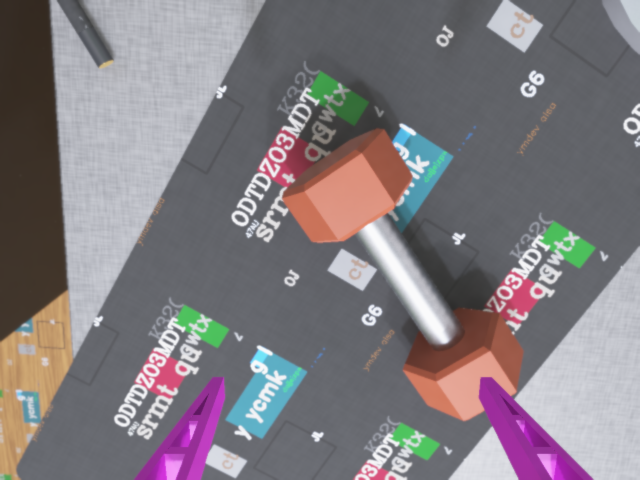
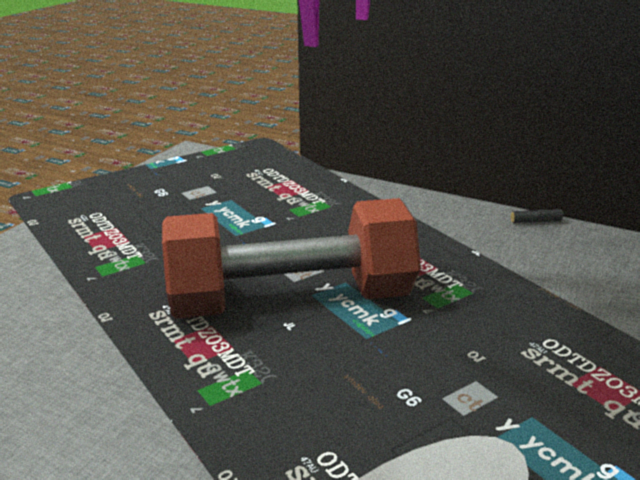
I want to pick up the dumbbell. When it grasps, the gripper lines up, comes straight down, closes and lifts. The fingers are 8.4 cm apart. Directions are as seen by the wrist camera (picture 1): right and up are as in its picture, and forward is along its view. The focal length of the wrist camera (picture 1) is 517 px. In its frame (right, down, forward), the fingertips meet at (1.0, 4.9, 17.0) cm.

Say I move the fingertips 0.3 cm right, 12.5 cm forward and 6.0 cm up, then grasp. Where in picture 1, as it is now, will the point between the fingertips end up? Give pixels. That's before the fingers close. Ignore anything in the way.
(344, 220)

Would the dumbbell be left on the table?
Yes

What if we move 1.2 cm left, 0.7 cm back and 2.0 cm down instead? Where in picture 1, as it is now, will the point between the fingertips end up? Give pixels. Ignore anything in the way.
(314, 457)

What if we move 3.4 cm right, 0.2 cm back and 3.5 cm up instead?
(455, 281)

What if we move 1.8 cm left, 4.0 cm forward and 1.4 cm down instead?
(302, 394)

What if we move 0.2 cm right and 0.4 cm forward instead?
(358, 384)
